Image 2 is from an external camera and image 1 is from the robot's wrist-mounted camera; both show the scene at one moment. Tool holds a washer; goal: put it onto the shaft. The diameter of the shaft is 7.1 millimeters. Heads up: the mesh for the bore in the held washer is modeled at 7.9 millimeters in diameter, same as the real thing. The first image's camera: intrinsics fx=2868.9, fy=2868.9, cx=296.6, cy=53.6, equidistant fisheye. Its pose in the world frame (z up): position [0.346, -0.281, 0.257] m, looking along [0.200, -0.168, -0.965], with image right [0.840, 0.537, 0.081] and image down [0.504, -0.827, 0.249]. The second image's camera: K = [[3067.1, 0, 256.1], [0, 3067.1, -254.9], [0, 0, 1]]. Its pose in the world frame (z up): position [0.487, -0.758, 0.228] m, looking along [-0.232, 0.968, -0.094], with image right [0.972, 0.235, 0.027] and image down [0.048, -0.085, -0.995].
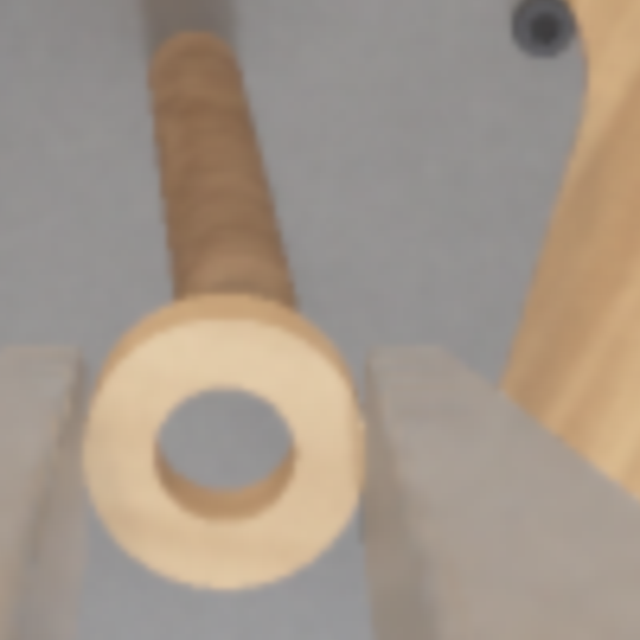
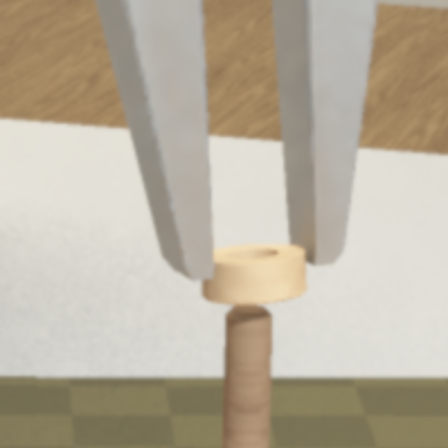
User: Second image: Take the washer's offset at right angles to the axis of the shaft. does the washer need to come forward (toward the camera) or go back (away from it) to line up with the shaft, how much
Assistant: back, 5.1 mm
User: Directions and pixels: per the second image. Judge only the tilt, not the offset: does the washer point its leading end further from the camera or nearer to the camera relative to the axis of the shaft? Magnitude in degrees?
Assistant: nearer, 4°
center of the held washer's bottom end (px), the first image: (224, 424)
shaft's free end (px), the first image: (238, 318)
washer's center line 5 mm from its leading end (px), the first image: (224, 450)
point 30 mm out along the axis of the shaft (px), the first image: (277, 530)
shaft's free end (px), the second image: (249, 308)
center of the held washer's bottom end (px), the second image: (254, 294)
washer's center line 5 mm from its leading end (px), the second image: (252, 260)
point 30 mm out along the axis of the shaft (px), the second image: (254, 110)
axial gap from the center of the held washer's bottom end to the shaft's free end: 3.6 mm
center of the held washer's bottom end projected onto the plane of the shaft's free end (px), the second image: (253, 318)
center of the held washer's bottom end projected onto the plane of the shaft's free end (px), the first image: (221, 401)
